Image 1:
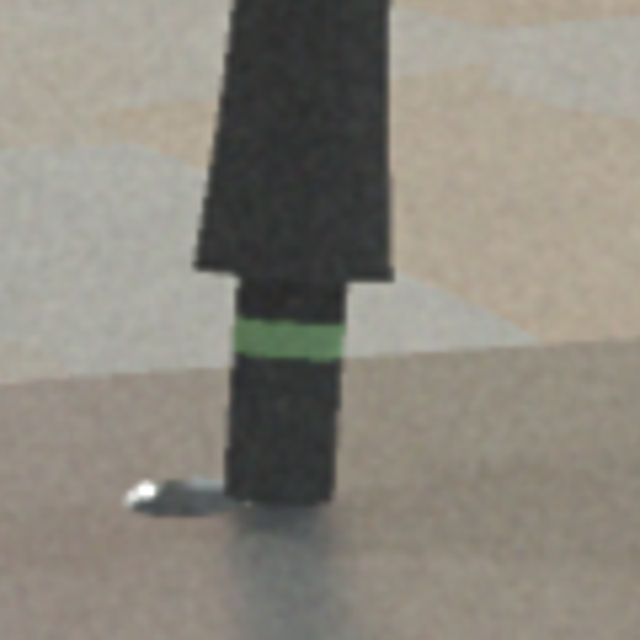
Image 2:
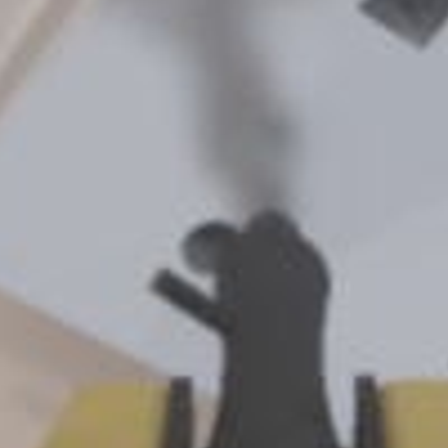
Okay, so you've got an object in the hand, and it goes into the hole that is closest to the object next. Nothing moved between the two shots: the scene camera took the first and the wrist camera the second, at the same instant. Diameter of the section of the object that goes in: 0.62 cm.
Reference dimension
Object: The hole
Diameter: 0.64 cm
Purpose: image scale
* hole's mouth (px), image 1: (189, 498)
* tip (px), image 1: (278, 499)
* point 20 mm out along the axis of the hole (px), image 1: (173, 152)
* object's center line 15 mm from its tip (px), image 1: (296, 229)
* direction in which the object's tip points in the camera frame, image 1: [-0.07, 1.00, 0.04]
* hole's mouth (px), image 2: (214, 250)
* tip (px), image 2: (271, 239)
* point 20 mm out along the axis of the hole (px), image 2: (228, 369)
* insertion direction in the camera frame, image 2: [-0.11, -0.55, 0.83]
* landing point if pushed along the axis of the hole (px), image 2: (271, 234)
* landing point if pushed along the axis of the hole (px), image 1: (278, 512)

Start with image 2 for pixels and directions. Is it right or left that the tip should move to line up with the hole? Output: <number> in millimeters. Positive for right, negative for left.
-5.9

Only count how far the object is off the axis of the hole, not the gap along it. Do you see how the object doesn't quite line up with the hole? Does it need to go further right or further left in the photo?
It needs to go further left.

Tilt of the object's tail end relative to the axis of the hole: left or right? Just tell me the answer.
left

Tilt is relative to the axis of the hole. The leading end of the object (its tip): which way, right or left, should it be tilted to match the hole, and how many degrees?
Left, 3.6°

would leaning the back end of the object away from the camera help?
yes

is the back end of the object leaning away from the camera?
no

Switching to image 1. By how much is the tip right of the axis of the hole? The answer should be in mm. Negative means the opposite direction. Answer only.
4.9

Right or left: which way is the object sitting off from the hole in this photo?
right

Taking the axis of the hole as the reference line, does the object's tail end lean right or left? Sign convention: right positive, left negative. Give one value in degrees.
6.2

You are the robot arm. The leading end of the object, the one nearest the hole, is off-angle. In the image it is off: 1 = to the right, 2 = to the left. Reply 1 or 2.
2
